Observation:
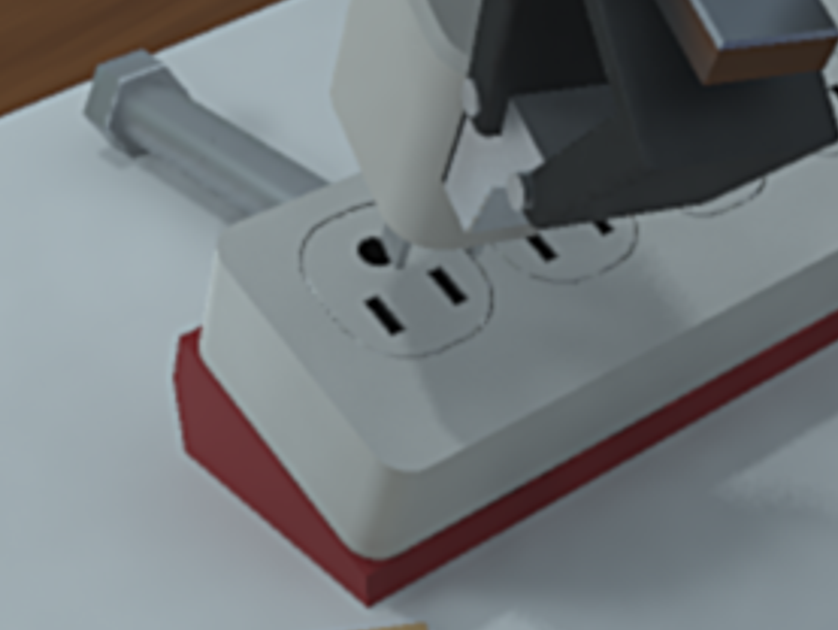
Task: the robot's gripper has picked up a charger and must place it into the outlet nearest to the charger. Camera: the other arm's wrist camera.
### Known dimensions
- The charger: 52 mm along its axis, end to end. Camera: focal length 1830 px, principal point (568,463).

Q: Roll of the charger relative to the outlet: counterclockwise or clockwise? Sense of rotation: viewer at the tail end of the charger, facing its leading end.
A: clockwise
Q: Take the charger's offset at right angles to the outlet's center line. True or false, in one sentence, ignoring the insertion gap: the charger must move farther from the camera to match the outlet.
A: False, it must not move farther from the camera.
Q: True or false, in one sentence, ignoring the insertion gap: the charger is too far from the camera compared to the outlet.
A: True, it is too far from the camera.
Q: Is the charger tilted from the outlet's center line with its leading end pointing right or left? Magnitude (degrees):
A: 0°
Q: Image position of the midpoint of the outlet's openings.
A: (397,277)
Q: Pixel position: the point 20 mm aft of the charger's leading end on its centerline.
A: (445,134)
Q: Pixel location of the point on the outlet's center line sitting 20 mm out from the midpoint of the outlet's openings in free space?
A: (422,195)
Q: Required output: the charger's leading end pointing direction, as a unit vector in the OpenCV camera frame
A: [-0.26, 0.54, 0.80]
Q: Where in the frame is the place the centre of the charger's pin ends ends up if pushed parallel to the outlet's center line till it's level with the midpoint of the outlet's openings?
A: (404,269)
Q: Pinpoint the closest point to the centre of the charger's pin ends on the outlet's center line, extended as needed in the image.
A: (411,231)
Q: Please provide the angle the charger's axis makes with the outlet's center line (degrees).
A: 0°
